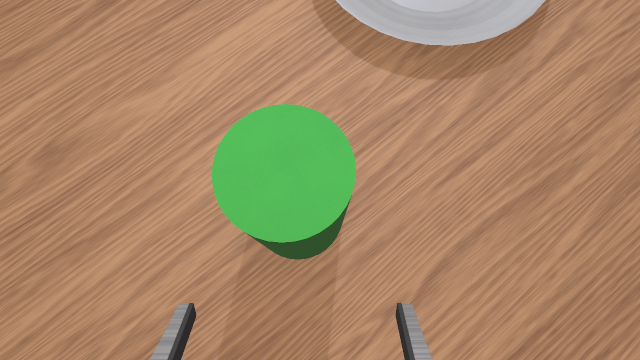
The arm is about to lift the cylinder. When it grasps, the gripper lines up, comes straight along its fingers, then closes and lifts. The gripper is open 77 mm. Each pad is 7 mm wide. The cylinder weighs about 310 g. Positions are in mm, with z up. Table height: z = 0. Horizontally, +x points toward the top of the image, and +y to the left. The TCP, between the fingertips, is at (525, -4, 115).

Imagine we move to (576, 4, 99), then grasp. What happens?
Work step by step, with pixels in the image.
Open fingertips: (199, 189) and (366, 189)
Their height above the table: 99 mm
Way in: clear.
The fingers overlap it by 19 mm from their tips.
Width at the pads: 61 mm
Once gripped, the pads press on it about 5° from head-on.
Weight: about 310 g
Center of mass: (292, 197)
The pads can hold that.
Answer: It's held firmly, and lifts cleanly.
